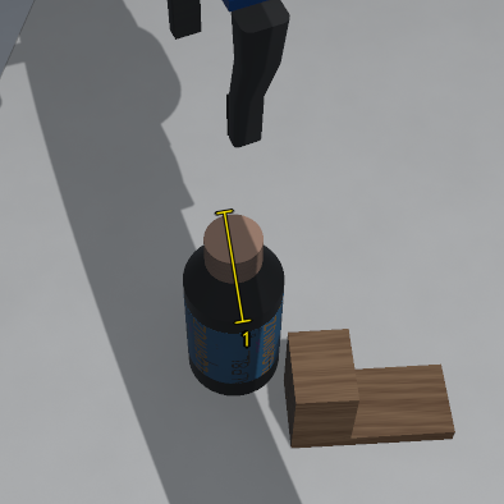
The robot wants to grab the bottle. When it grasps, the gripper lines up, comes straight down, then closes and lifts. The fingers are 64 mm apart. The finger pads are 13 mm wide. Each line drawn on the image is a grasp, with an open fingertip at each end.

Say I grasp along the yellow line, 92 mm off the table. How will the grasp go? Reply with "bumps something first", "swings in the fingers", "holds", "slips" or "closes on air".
holds
